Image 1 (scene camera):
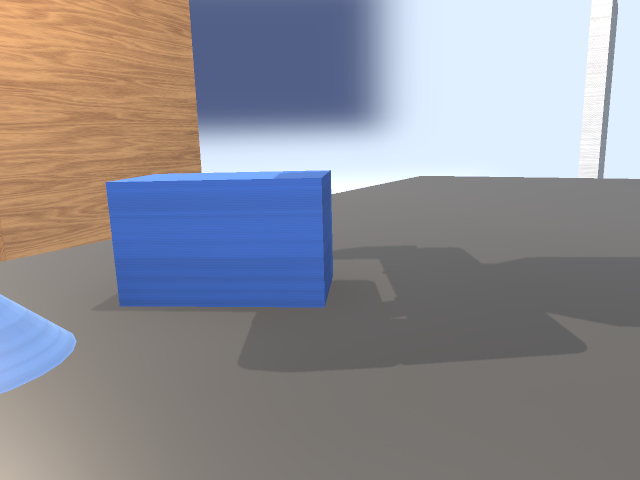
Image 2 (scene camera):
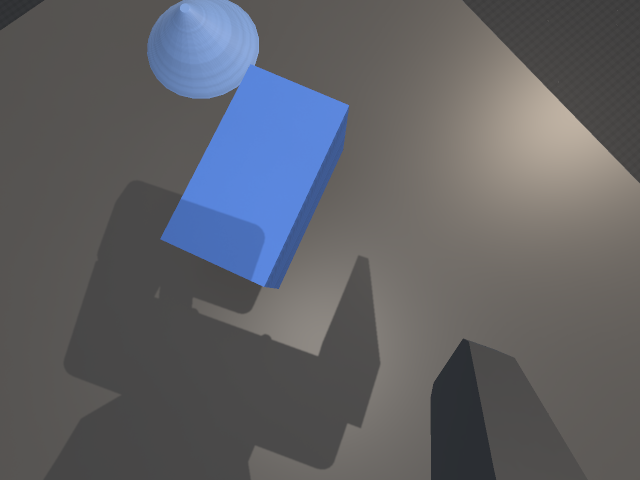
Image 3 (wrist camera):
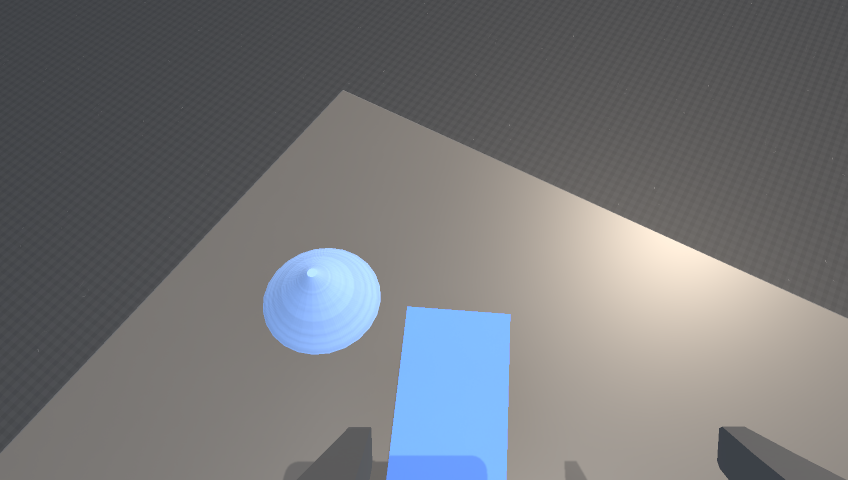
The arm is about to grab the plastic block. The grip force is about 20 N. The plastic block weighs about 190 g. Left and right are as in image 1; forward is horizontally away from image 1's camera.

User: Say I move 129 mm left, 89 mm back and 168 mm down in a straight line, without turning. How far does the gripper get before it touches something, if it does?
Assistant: About 146 mm
